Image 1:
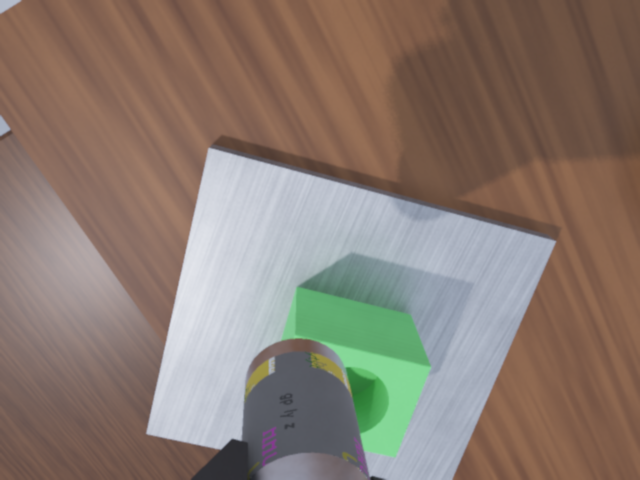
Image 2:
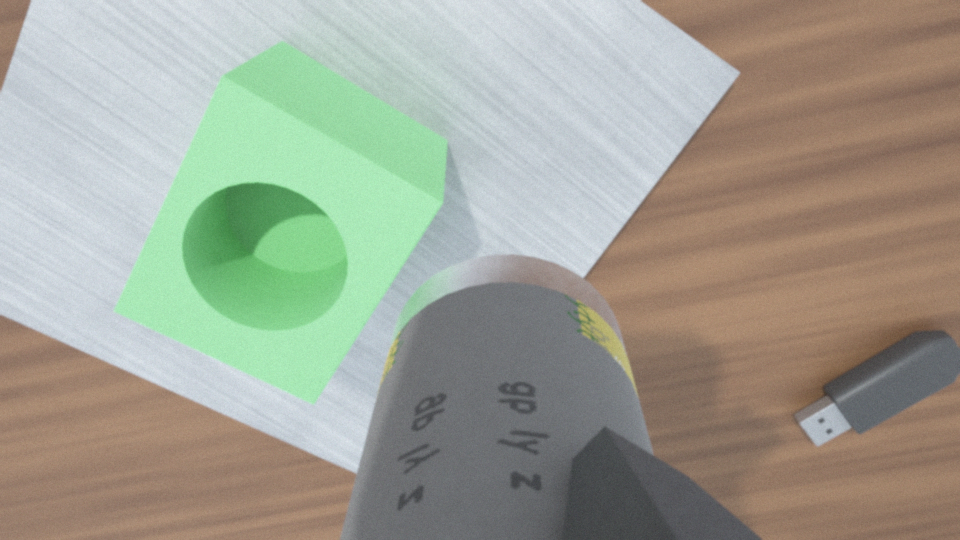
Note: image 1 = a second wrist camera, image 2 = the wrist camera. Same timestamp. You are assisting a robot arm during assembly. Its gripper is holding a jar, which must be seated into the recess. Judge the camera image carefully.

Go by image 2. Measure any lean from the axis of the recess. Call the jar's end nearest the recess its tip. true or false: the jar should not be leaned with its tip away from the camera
false
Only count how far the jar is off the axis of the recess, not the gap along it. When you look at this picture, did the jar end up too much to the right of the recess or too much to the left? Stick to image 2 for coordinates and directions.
right
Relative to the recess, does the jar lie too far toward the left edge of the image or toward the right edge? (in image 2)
It lies too far toward the right edge.
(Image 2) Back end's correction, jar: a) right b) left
a
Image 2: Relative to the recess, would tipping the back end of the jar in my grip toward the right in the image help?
Yes
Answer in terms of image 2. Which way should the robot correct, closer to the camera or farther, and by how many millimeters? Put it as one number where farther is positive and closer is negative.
+20.3 mm
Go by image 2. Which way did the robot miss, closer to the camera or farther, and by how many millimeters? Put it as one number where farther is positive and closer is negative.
-20.3 mm
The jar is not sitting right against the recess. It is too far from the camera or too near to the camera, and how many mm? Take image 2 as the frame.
Too near to the camera, by 20.3 mm.
